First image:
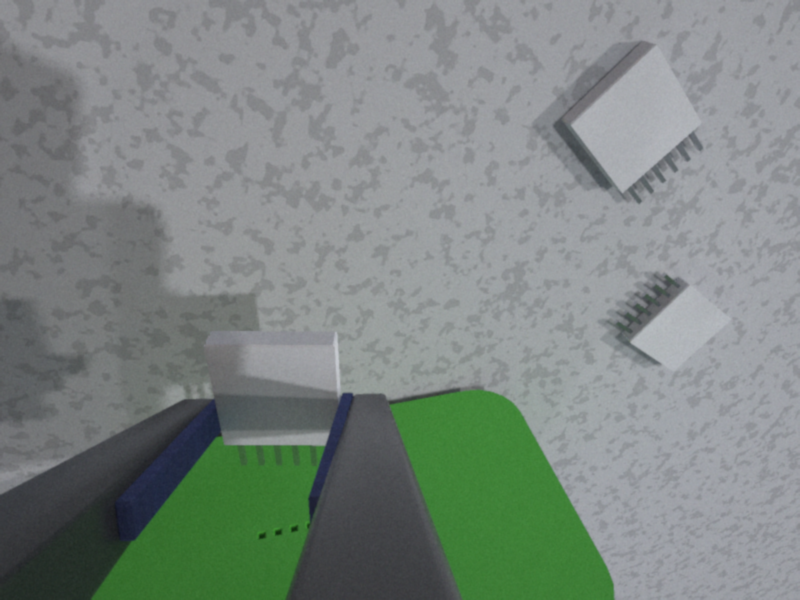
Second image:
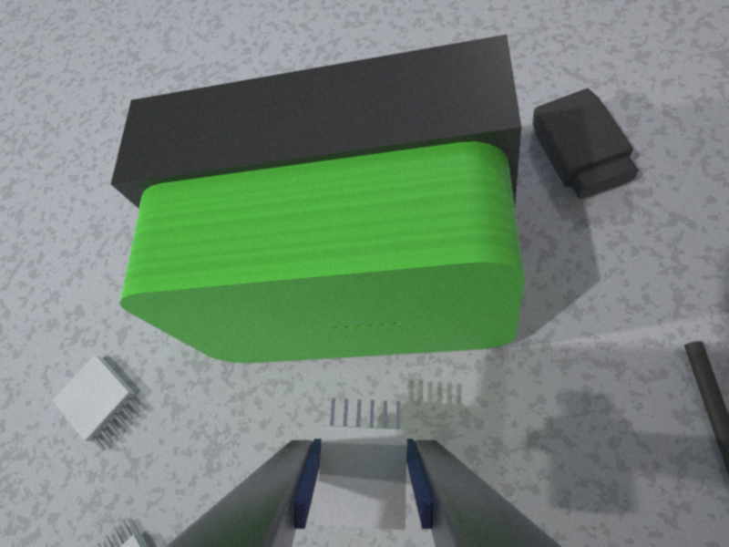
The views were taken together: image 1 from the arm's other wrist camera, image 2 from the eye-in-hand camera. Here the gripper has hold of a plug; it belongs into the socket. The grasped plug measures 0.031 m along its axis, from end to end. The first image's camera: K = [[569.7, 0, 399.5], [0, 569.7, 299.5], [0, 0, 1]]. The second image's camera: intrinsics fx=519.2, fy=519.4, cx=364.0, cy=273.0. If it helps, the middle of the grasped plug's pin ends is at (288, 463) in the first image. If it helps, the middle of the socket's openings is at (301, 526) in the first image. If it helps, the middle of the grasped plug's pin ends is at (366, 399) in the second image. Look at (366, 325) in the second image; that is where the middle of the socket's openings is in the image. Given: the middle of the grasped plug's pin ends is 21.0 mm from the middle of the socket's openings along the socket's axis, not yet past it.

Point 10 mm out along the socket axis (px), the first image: (295, 497)
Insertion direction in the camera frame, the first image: [0.04, 0.82, 0.57]
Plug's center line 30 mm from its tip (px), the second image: (360, 522)
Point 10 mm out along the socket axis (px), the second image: (366, 359)
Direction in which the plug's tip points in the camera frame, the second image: [0.05, -0.92, 0.38]
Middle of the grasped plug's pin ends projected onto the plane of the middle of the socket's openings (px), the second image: (365, 325)
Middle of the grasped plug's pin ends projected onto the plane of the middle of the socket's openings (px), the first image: (302, 526)

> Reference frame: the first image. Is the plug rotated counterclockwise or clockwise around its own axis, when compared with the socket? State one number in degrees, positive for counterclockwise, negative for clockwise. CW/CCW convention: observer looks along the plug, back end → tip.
-13

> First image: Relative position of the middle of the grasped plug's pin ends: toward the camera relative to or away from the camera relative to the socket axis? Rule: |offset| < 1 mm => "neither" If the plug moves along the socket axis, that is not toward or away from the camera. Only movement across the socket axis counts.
neither

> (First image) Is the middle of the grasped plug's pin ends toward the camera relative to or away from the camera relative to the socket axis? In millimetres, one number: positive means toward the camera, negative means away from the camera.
0.1

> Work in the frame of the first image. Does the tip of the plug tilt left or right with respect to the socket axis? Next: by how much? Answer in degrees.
Left, 3°

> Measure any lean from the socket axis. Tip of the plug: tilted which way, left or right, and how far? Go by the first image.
3° to the left

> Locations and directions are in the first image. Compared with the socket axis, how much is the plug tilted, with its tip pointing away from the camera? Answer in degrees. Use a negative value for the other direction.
-1

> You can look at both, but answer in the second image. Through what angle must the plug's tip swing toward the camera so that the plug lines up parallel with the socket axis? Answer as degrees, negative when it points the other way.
-2

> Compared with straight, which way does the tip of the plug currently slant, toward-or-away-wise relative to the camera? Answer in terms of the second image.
Toward the camera
